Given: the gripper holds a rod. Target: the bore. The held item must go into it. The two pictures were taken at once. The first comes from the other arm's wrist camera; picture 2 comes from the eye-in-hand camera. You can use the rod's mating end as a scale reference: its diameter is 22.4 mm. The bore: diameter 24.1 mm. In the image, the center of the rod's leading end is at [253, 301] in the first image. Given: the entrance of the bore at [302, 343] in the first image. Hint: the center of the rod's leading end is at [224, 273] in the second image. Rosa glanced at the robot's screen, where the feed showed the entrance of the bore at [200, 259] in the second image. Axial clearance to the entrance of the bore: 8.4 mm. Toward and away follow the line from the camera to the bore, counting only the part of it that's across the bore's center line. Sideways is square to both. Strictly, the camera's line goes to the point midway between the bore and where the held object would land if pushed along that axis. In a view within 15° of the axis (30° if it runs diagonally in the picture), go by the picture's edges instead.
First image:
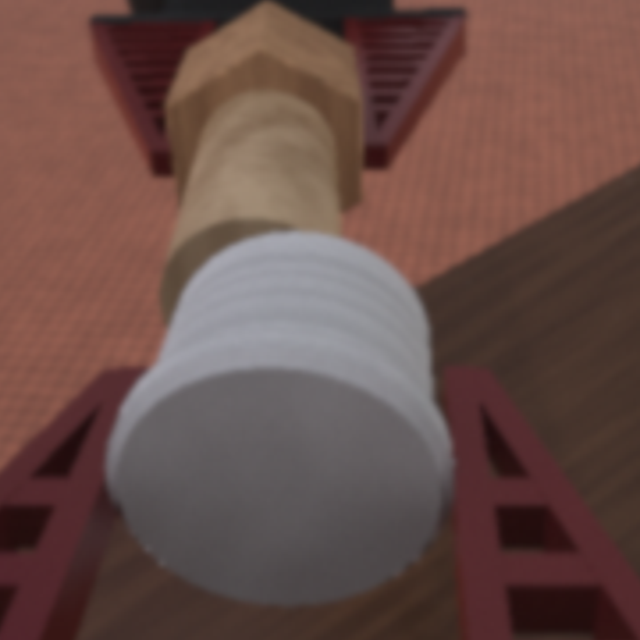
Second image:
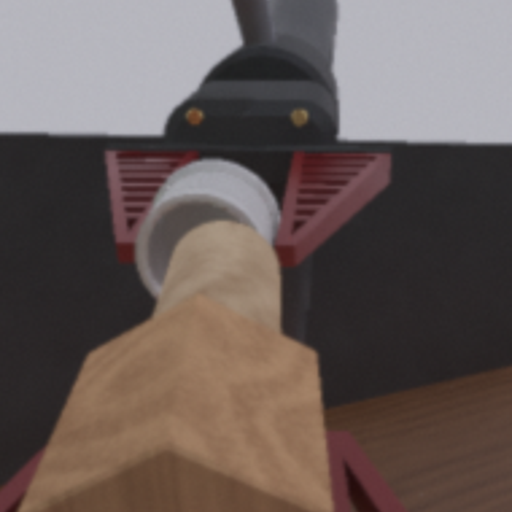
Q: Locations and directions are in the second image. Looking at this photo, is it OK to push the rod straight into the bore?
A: No. Tilt the rod's rear end 5° left, pivoting on its tip. Shift the rod 0.0059 m left and 0.0029 m away from the camera. Then push it straight in.
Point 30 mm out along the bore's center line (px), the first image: [320, 220]
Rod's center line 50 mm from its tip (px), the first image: [268, 150]
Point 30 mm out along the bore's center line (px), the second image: [171, 319]
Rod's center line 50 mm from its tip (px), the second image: [204, 415]
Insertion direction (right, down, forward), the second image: [0.08, -0.51, 0.86]
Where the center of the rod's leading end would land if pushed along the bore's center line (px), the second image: [230, 259]
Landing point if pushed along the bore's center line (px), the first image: [244, 342]
